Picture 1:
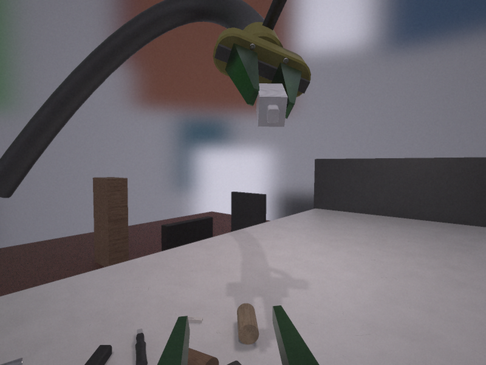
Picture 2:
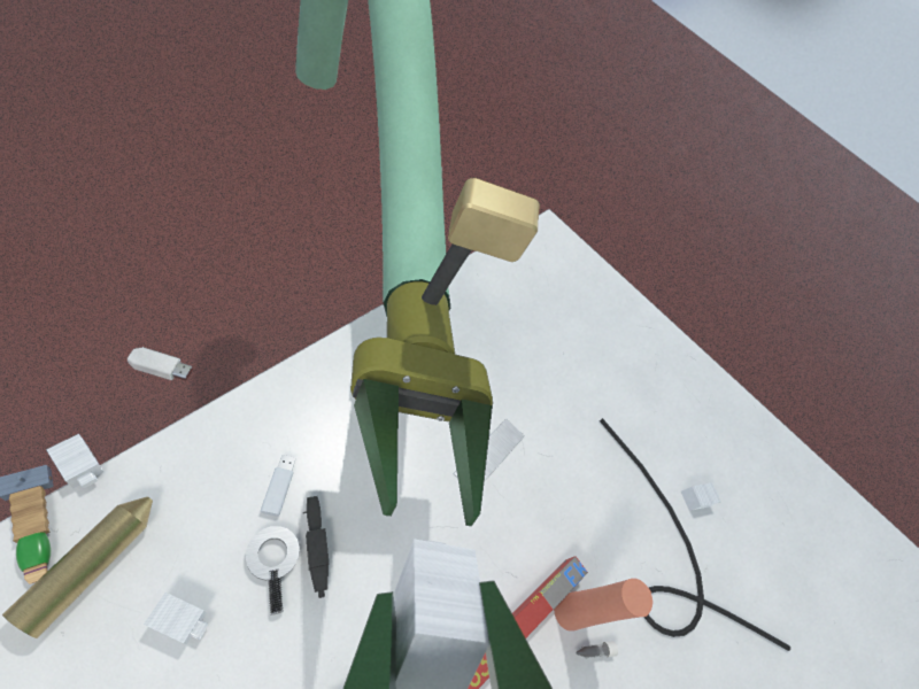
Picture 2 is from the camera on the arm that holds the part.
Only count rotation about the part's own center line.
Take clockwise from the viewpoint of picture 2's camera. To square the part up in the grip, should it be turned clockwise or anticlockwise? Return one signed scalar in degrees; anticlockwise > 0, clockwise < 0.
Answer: 20.0
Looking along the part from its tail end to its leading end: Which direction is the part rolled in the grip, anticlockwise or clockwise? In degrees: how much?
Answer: 20.0° clockwise
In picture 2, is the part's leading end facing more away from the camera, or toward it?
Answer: away
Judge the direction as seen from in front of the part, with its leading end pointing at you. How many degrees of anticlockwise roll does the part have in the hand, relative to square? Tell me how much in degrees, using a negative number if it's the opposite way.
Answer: 20.0
